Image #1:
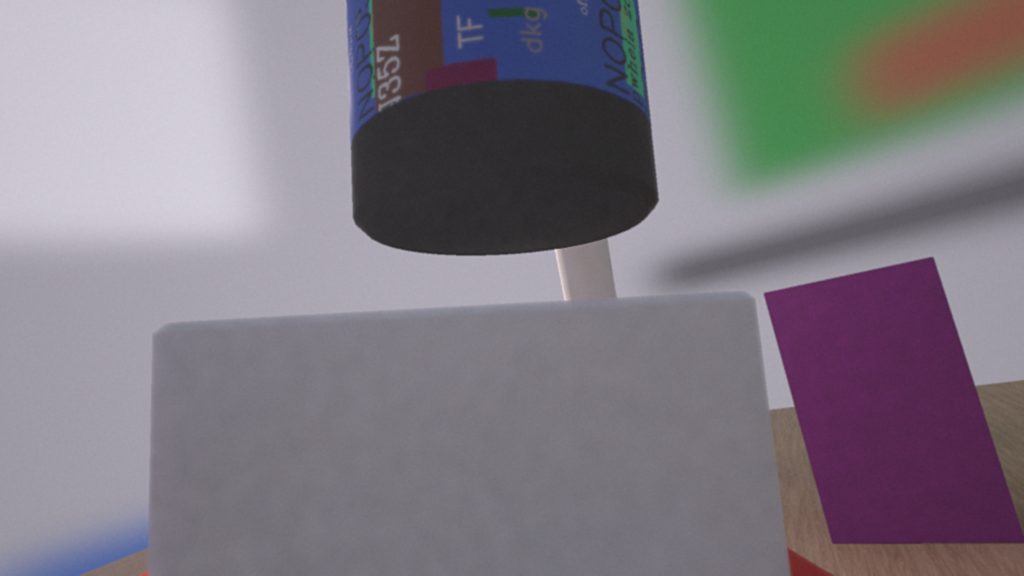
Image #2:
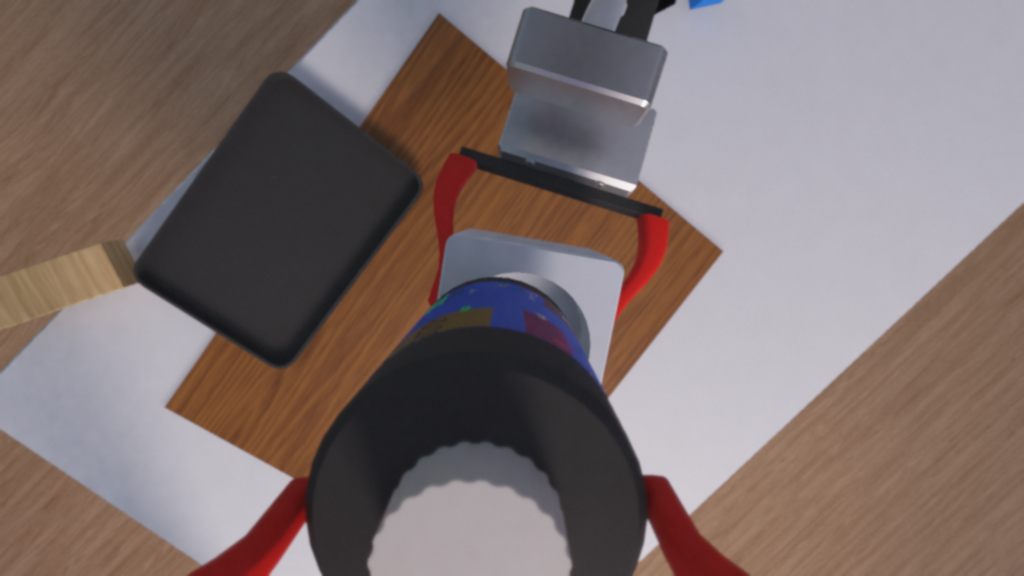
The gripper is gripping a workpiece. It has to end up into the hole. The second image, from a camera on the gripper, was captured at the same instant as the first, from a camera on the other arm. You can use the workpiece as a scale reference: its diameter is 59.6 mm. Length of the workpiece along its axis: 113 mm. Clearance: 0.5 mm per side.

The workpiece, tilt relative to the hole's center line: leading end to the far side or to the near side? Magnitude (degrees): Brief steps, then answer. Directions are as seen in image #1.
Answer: Leading end at [507, 229]
30 mm back along its center line: [498, 89]
If it were straight, that would be at [498, 89]
The difference has a component of 0.0 px to the far side
At about 2.47 px/mm, that's 0.0 / 2.47 = 0.0 mm
Its back end leans asin(0.0 / 30) = 0° that way
Answer: 0°

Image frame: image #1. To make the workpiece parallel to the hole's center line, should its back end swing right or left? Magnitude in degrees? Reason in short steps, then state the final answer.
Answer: Leading end at [507, 229]
30 mm back along its center line: [498, 89]
If it were straight, that would be at [498, 89]
The difference has a component of 0.0 px left
At about 4.77 px/mm, that's 0.0 / 4.77 = 0.0 mm
Its back end leans asin(0.0 / 30) = 0° that way
Answer: 0°

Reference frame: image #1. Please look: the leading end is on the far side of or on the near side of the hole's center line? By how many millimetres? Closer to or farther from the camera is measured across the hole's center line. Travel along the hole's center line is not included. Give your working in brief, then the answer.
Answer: Image #1: leading end at [507, 229], hole at [472, 324]
Image #2: leading end at [495, 355], hole at [516, 345]
Let g be the gap along the axis, d the offset away from image #1's camera, and s the offset to the right in image #1
s ≈ 8.1 mm
In image #1 it looks 18.7 mm out along the axis: 1.0 g - 0.05 d = 18.7
In image #2 it looks 3.2 mm out along the axis: 0.26 g + 0.92 d - 0.29 s = 3.2
Solving: g = 18.7 mm, d = 0.7 mm
Answer: far side, 0.7 mm
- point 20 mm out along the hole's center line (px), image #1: [466, 224]
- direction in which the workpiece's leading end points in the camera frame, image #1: [0.07, 0.99, -0.12]
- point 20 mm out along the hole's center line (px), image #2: [516, 360]
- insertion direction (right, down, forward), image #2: [0.00, -0.15, 0.99]
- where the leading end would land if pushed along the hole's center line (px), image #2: [496, 342]
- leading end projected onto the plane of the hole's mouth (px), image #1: [513, 321]

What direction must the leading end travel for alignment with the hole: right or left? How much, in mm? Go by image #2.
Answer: right, 8.1 mm
